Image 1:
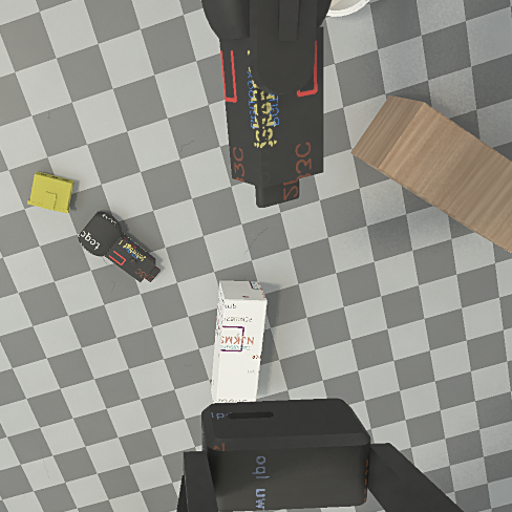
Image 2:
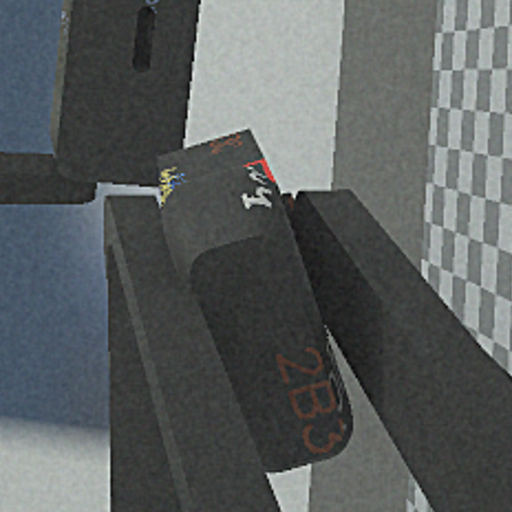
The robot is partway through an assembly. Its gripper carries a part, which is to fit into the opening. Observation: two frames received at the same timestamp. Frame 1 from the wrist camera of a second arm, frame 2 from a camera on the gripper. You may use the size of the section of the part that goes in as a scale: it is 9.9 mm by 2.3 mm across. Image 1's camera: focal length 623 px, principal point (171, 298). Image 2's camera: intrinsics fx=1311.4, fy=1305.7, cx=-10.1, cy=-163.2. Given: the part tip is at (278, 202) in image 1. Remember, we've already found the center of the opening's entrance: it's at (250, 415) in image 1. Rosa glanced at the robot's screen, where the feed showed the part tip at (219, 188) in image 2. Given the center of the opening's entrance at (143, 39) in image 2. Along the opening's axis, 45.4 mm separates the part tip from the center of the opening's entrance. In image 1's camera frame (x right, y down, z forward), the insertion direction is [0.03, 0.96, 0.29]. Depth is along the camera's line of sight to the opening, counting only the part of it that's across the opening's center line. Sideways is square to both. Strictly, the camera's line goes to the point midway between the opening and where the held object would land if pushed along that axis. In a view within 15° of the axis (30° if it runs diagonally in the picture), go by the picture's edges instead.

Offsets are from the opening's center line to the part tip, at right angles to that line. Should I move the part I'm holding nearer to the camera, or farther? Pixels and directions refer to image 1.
I should move it nearer.

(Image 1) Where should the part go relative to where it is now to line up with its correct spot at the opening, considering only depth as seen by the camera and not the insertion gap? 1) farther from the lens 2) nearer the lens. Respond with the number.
2

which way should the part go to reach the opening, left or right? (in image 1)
left

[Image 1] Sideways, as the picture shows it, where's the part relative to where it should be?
Too far right

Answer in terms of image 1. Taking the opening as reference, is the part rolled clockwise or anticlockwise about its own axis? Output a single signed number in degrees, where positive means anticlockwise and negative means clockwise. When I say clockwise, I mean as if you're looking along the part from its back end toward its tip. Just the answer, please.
24

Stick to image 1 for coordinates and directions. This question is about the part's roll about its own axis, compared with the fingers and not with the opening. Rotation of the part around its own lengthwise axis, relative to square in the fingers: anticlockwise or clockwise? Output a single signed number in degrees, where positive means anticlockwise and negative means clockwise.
17

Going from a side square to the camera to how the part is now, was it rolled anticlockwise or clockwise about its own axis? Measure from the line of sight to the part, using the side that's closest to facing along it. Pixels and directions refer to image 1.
anticlockwise

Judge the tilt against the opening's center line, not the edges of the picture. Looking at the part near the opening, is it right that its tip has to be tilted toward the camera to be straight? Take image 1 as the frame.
Yes

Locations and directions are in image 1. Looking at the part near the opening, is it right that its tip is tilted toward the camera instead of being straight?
No

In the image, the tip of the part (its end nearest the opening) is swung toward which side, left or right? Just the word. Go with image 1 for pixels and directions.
right

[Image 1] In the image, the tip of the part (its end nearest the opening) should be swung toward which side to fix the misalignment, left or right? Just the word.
left
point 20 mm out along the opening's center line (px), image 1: (250, 328)
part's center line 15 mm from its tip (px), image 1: (274, 125)
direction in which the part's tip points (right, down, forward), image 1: [0.12, 0.90, 0.42]
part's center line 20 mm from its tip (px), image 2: (234, 240)
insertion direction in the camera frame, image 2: [-0.02, -0.10, 0.99]
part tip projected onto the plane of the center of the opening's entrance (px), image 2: (161, 78)
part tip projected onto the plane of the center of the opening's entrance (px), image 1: (274, 407)

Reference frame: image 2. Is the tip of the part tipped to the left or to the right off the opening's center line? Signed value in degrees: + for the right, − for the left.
3

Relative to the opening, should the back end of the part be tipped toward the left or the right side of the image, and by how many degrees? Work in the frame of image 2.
Toward the right side, 3 degrees

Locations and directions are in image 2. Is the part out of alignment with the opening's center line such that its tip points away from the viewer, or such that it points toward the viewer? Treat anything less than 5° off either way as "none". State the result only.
away

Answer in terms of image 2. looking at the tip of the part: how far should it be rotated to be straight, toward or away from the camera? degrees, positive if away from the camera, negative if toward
-8°

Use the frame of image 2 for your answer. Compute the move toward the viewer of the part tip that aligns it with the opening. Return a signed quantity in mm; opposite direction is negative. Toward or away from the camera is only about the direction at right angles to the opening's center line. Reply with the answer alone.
6.7

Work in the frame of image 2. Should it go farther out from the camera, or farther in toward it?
Farther in toward the camera, 6.7 mm.
